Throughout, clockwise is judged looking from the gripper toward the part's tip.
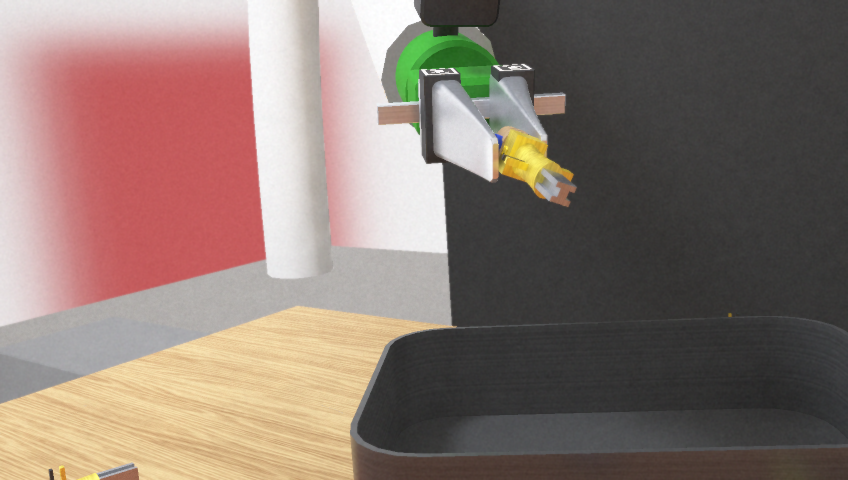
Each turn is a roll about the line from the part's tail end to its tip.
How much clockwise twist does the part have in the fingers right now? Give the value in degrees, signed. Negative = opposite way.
-22
